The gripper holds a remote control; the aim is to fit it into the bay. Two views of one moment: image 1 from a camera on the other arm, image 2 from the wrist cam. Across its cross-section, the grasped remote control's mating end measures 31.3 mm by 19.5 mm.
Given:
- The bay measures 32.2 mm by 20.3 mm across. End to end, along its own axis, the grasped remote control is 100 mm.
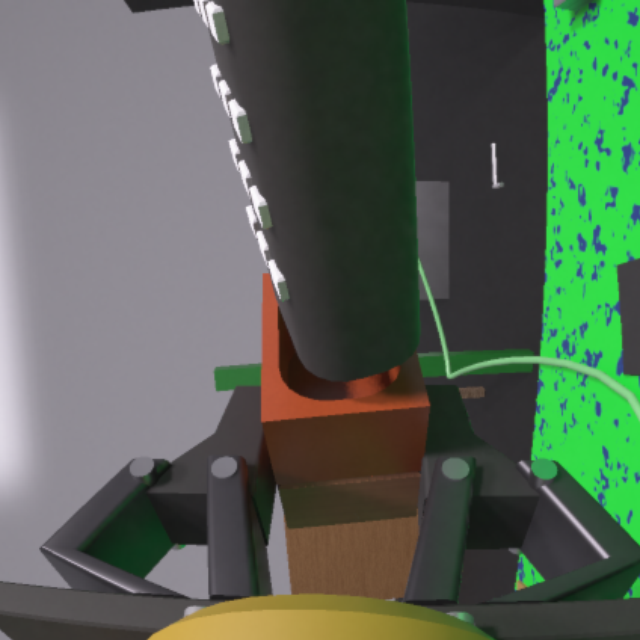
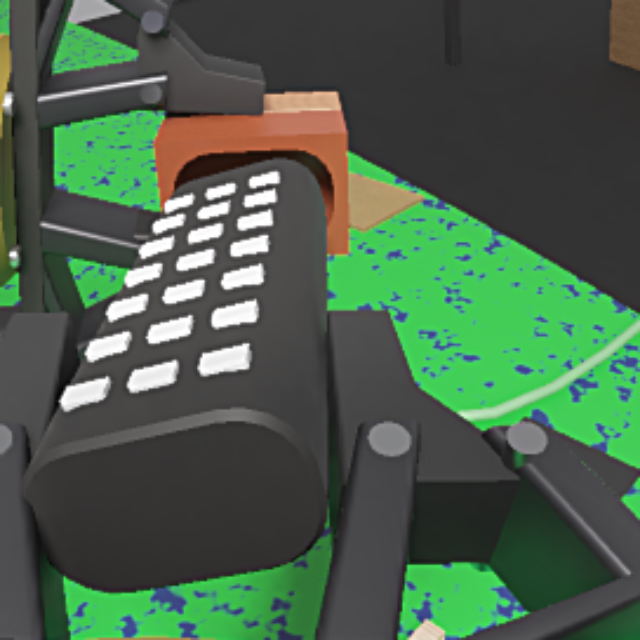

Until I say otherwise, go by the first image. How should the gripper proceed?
Tilt the remote control's tail end 4° right and 2° farther from the camera, pivoting on its tip. Turn it 13° clockwise, as seen from its tail end. Move the remote control 1.5 mm left and 1.6 mm farther from the camera. Then push it straight in.
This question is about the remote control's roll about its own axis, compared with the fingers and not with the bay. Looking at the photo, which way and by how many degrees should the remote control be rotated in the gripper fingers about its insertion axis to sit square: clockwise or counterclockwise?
clockwise, 16°
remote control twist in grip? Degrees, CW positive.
-16°
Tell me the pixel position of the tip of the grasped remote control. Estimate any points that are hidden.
(343, 312)
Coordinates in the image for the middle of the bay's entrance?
(336, 330)
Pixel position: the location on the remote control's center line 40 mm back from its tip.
(308, 86)
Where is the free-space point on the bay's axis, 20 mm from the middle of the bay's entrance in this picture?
(330, 234)
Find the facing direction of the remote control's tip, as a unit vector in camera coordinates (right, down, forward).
[0.09, 0.55, 0.83]
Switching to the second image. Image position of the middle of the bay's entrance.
(253, 198)
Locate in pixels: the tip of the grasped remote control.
(245, 215)
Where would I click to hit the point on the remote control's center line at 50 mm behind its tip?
(219, 315)
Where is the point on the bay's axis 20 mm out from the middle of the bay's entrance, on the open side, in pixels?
(251, 237)
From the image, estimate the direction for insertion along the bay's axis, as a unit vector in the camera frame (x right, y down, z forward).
[0.08, -0.56, 0.83]
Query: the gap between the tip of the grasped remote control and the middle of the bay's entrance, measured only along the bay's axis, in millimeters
5.4 mm
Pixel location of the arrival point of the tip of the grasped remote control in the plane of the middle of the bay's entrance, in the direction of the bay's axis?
(246, 205)
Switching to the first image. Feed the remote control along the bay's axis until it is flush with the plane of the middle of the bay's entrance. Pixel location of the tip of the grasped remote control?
(345, 336)
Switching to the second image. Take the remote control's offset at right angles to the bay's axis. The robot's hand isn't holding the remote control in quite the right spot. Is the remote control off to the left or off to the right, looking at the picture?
It's off to the left.
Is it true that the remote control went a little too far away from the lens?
Yes
